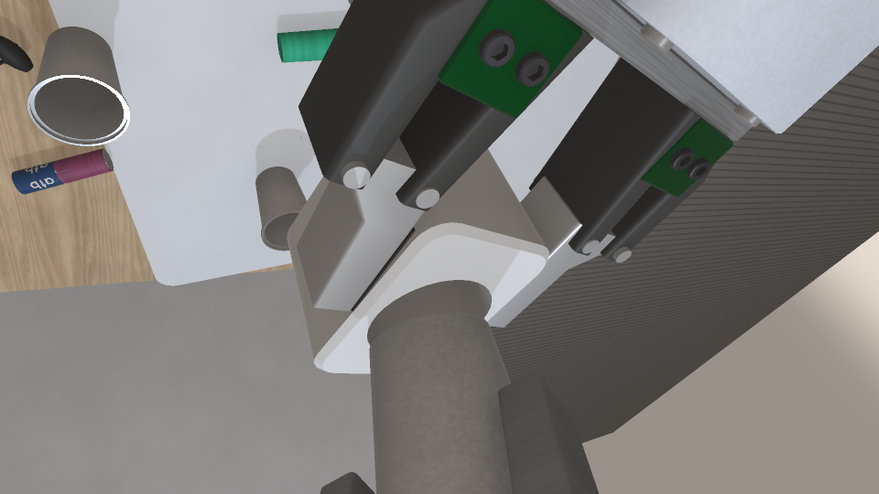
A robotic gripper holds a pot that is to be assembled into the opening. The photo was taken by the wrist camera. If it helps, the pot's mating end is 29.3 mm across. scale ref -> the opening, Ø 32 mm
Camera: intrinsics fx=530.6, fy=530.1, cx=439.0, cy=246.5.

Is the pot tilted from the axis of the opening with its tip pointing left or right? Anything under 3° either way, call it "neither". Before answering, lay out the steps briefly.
Tip at (430, 341)
30 mm back along its center line: (457, 472)
If it were straight, that would be at (476, 464)
The difference has a component of 20.4 px left
At about 4.83 px/mm, that's 20.4 / 4.83 = 4.2 mm
Its tail end leans asin(4.2 / 30) = 8° that way, so its tip points right
=> right
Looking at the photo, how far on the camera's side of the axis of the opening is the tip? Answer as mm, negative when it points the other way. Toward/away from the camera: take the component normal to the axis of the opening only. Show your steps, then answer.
Tip at (430, 341), opening at (431, 320)
Gap along the axis ≈ 4.8 mm
Pushed straight in, it lands at (424, 325)
Its miss has a component of 1.5 px away from the camera
Scale that way ≈ 1.96 px/mm
Offset = 1.5 / 1.96 = 0.8 mm
=> -0.8
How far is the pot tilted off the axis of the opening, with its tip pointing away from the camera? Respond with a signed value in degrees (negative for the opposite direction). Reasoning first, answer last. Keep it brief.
Tip at (430, 341)
30 mm back along its center line: (457, 472)
If it were straight, that would be at (476, 464)
The difference has a component of 1.8 px away from the camera
At about 1.2 px/mm, that's 1.8 / 1.2 = 1.5 mm
Its tail end leans asin(1.5 / 30) = 3° that way, so its tip points toward the camera
=> -3
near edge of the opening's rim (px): (419, 288)
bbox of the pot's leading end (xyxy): [369, 312, 489, 366]
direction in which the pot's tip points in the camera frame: [-0.20, -0.82, 0.54]
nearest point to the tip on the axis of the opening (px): (437, 337)
